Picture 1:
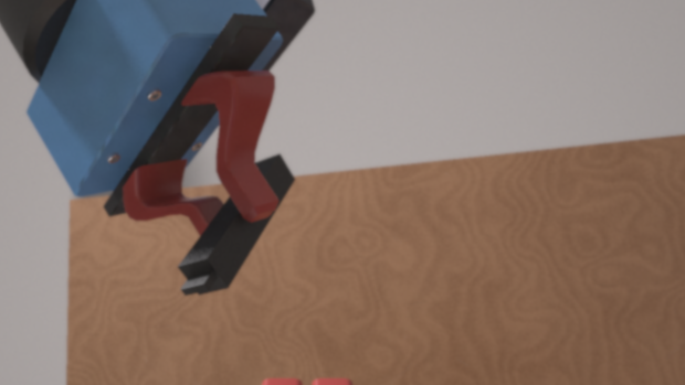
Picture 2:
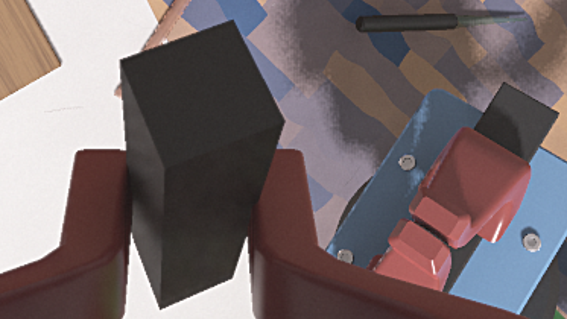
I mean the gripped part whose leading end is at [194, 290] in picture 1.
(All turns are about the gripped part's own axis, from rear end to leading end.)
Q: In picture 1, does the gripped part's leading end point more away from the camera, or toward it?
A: toward
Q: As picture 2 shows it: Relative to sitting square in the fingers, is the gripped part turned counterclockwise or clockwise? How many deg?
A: counterclockwise, 23°
